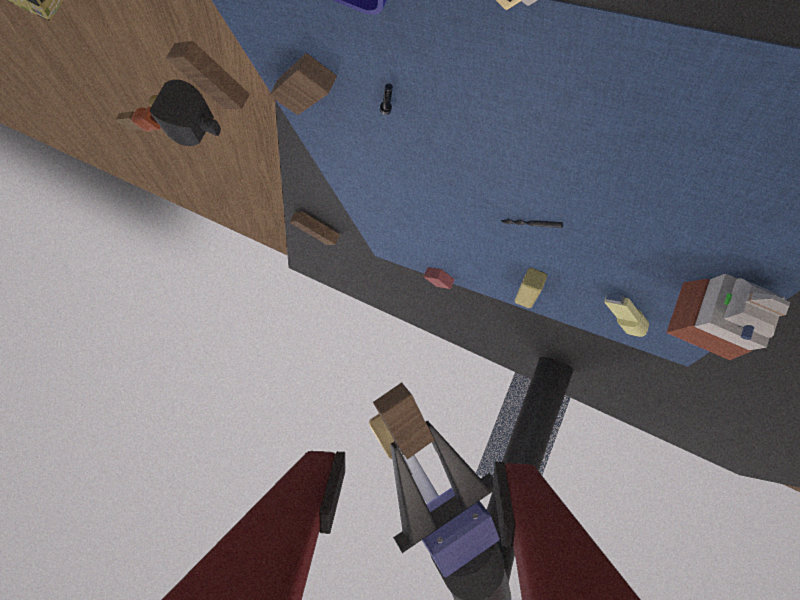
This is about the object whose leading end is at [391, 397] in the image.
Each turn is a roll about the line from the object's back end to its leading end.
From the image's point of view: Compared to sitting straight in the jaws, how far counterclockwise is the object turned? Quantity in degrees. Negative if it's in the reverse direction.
2

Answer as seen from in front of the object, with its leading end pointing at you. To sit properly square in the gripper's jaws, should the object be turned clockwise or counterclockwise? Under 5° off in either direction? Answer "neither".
neither
